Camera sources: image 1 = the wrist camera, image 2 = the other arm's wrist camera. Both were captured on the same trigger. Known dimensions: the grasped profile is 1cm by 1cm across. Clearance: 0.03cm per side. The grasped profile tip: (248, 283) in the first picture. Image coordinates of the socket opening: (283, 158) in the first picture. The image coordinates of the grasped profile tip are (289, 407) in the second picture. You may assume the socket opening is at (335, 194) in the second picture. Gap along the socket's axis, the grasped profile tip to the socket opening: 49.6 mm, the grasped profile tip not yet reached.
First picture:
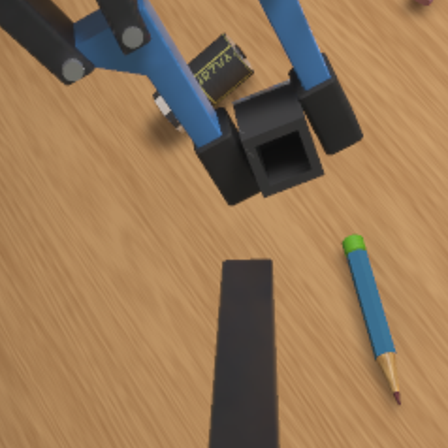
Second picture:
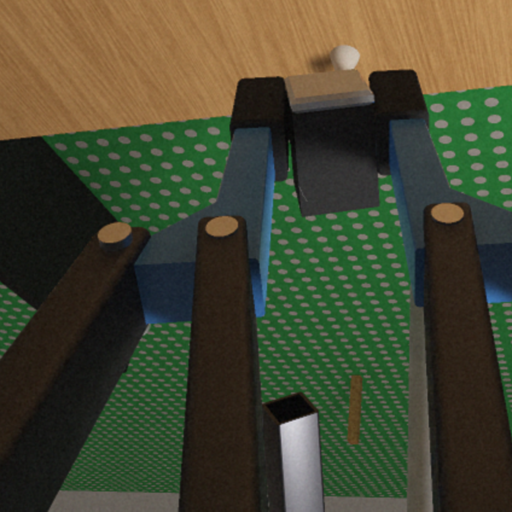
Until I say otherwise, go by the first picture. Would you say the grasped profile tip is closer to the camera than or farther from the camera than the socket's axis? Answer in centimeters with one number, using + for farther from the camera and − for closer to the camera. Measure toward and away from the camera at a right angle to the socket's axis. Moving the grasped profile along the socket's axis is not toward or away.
0.0

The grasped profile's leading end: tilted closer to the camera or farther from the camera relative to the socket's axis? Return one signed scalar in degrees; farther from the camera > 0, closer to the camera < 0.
+11

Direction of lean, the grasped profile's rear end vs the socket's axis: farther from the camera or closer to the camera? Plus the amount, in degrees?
closer, 11°

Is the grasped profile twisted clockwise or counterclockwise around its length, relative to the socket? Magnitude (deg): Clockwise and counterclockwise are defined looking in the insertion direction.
clockwise, 18°

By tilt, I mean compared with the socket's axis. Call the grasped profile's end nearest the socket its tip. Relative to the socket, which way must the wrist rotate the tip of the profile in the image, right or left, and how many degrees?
Left, 4 degrees

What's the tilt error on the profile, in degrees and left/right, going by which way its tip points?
4° right
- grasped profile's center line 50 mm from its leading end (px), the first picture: (246, 393)
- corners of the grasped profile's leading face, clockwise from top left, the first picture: (221, 260), (272, 258), (274, 306), (224, 308)
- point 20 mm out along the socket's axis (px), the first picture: (295, 197)
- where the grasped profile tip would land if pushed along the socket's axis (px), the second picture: (268, 206)
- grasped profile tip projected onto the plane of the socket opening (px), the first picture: (226, 174)
